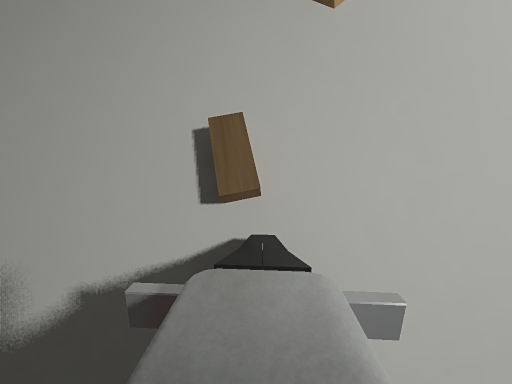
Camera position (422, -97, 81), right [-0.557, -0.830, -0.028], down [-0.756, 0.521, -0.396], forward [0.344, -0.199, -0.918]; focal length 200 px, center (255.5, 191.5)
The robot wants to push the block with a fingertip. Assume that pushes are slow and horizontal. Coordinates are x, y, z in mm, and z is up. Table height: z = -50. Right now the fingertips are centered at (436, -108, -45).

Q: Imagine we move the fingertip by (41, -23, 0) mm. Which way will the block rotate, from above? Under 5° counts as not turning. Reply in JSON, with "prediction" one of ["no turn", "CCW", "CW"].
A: {"prediction": "CCW"}
